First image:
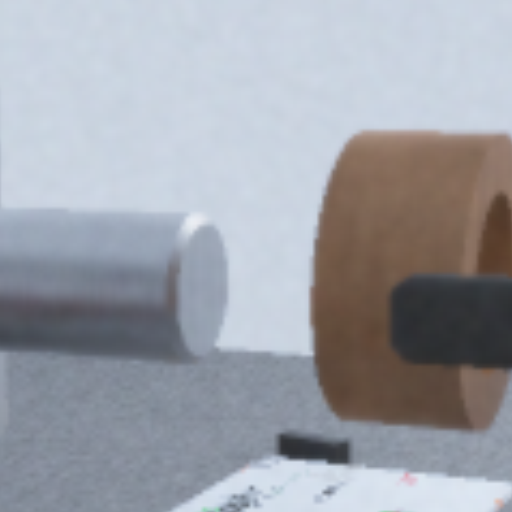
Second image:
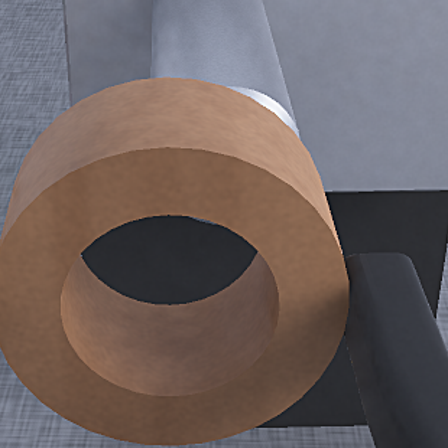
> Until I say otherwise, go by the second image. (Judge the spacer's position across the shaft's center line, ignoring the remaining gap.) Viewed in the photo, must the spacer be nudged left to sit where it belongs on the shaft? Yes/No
No
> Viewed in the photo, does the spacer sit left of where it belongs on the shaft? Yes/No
Yes
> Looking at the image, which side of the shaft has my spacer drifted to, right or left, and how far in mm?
Left, 7.2 mm
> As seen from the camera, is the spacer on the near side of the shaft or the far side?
near
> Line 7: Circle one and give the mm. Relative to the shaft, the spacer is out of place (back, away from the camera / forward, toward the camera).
Forward, toward the camera, 4.0 mm
